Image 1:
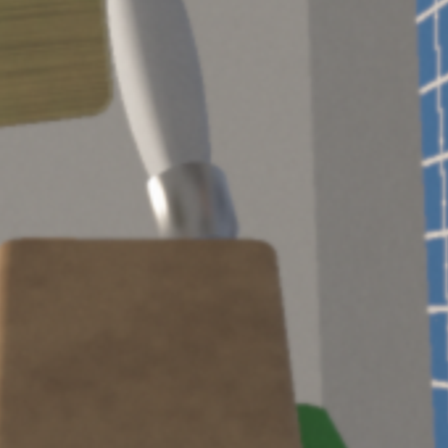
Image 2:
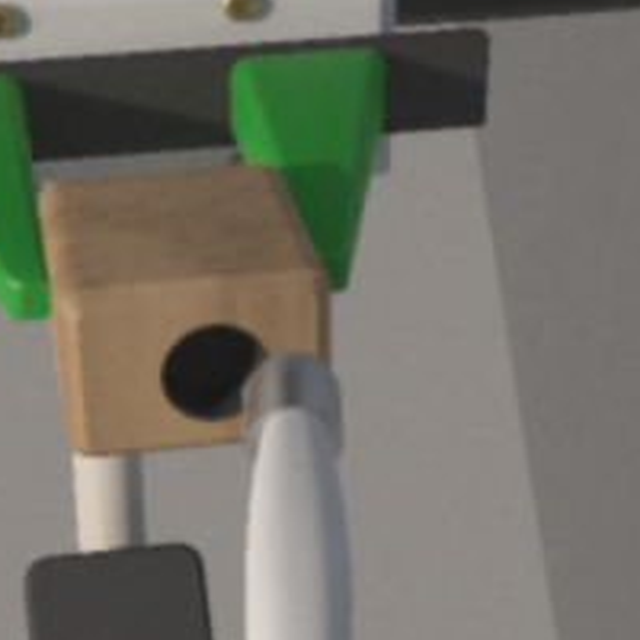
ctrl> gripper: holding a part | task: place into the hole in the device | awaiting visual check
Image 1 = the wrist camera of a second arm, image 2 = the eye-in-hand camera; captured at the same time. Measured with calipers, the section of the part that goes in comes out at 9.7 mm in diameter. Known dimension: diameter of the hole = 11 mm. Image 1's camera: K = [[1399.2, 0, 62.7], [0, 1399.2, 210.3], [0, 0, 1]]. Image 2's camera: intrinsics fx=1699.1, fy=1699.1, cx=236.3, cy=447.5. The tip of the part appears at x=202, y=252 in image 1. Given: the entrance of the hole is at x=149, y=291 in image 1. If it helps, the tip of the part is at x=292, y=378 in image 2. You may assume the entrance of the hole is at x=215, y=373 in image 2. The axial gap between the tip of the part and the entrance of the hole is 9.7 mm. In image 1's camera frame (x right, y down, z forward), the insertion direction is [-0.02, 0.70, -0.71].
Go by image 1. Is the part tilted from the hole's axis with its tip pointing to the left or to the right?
Right

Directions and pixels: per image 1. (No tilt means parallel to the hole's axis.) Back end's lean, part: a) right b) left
b

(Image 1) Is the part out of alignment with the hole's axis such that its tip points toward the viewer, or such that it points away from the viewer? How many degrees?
Away, 13°

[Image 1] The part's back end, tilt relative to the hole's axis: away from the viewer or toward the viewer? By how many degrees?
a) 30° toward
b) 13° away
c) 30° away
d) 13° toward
d

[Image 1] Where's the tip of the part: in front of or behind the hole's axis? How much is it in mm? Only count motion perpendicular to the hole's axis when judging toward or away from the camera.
Behind, 5 mm

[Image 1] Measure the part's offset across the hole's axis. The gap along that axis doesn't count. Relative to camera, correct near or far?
Near

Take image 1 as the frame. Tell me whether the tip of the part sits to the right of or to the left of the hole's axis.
Right

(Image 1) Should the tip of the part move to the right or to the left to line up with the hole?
Left

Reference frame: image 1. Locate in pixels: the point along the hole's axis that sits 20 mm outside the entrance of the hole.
x=144, y=165

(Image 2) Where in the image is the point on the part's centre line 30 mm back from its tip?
x=298, y=604

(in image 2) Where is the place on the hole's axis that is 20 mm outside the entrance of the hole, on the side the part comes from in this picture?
x=246, y=472

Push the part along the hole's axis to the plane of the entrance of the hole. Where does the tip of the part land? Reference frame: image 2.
x=275, y=334

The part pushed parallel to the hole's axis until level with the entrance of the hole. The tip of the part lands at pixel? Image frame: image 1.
x=207, y=316

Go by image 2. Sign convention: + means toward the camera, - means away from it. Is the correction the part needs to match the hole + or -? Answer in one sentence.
The correction is -.

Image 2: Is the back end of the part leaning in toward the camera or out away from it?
away

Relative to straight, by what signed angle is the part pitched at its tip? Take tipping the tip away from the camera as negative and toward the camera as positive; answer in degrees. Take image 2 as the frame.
+9°

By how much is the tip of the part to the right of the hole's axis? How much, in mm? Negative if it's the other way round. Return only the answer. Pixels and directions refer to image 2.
7

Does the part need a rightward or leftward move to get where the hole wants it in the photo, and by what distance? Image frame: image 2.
Leftward, 7 mm
